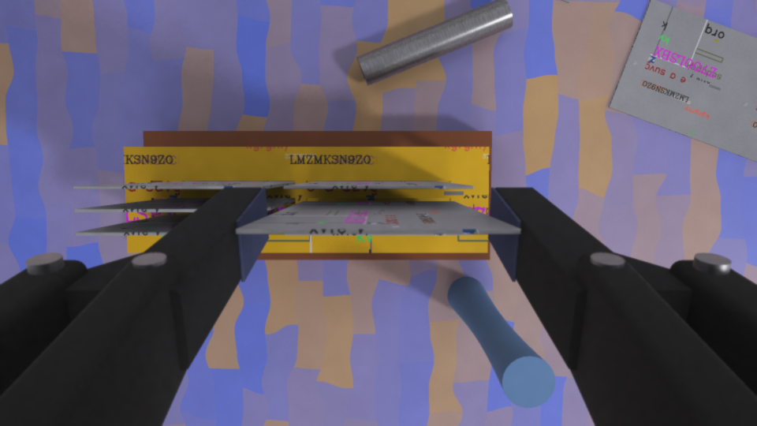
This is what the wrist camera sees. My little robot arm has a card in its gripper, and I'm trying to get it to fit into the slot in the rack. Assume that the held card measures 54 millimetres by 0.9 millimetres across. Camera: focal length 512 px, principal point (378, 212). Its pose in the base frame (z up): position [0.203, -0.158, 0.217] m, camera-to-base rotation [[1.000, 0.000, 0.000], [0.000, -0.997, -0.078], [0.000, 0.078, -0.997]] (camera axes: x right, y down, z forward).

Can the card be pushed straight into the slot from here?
Yes. It's lined up and straight, so guide it straight in.
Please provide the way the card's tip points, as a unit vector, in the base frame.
[0.00, 0.01, -1.00]
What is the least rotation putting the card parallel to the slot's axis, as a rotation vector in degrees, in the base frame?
[0, 0, 0]
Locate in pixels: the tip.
(378, 202)
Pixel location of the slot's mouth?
(378, 201)
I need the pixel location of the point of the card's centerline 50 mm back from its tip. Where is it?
(378, 214)
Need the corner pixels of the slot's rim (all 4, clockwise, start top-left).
(306, 197), (450, 197), (450, 204), (306, 204)
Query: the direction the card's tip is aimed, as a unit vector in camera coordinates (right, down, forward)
[0.00, -0.08, 1.00]
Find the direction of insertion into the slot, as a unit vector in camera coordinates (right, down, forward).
[0.00, -0.08, 1.00]
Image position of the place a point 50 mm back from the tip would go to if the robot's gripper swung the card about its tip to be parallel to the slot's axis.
(378, 213)
